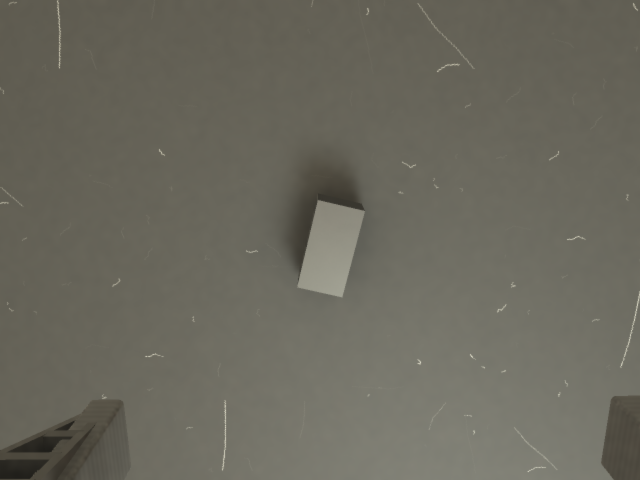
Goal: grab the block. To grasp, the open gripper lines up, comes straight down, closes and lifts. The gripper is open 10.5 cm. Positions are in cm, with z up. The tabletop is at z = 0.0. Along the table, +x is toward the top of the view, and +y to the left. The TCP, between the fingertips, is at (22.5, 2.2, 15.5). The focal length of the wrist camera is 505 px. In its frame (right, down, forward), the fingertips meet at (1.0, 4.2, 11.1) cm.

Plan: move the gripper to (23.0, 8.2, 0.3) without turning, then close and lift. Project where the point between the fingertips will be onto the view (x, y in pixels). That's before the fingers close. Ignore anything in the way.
(221, 238)

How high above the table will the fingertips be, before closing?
0.3 cm

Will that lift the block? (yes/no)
no
